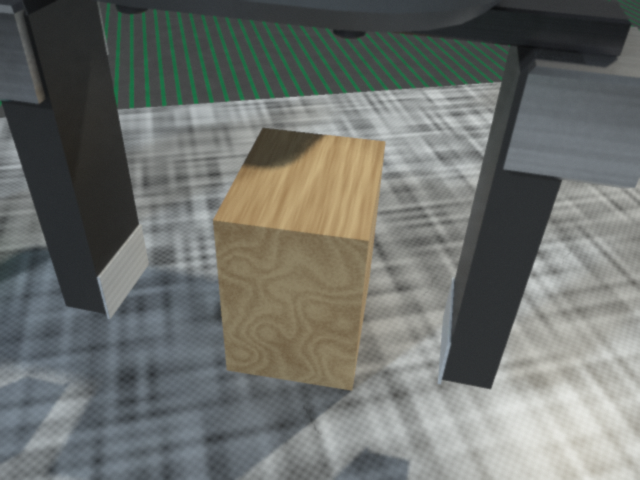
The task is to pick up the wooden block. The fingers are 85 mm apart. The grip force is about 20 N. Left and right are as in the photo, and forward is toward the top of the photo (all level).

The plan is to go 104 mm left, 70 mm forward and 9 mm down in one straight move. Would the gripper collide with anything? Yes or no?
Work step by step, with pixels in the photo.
Path of the gripper's tip: (279, 318) to (5, 189)
Height above the table: 32 mm to 23 mm
After 24 mm, a finger hits the wooden block at (363, 280).
Answer: Yes
